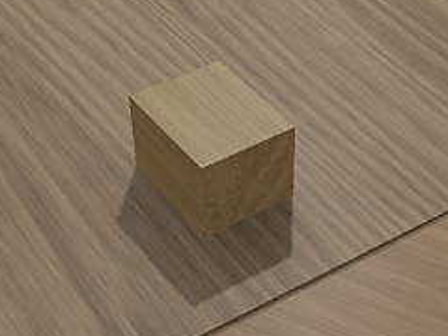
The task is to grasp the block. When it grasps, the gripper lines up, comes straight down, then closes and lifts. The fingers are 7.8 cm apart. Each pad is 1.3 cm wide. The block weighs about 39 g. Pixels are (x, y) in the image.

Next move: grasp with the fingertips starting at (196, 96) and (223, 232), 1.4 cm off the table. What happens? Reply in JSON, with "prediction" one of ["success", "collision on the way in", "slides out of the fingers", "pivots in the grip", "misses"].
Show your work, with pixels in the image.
Way in: clear.
The fingers overlap it by 1.9 cm from their tips.
Width at the pads: 5.8 cm
Once gripped, the pads press on it about 10° from head-on.
Weight: about 39 g
Center of mass: (212, 146), 0.3 cm horizontally from the middle of where it's gripped
The pads can hold that.
Answer: {"prediction": "success"}
